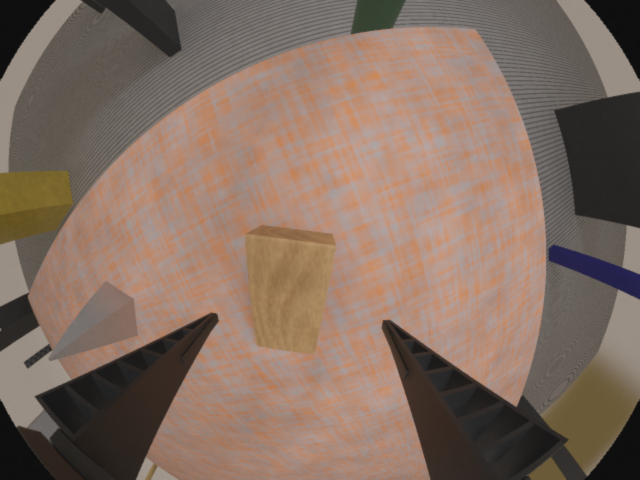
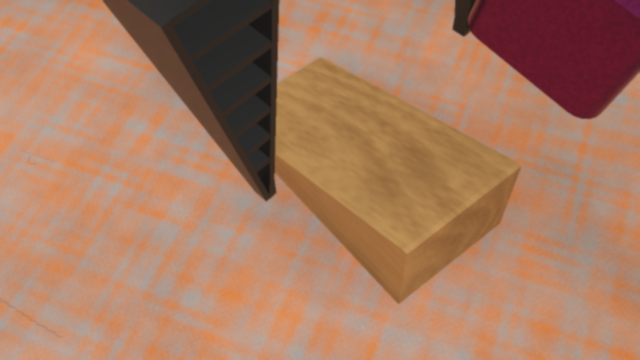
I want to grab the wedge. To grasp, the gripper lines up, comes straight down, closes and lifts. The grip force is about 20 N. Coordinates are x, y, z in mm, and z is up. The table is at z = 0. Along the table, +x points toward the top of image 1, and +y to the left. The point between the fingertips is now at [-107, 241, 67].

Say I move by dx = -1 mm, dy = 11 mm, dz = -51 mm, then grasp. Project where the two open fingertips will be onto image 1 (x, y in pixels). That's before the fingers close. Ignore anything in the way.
[232, 283] and [349, 288]

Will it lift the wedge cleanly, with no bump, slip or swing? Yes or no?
Yes

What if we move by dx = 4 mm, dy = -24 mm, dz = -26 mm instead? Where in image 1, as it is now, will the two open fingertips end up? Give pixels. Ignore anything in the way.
[269, 294] and [407, 295]

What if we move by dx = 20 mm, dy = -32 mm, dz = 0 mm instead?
[272, 287] and [442, 286]
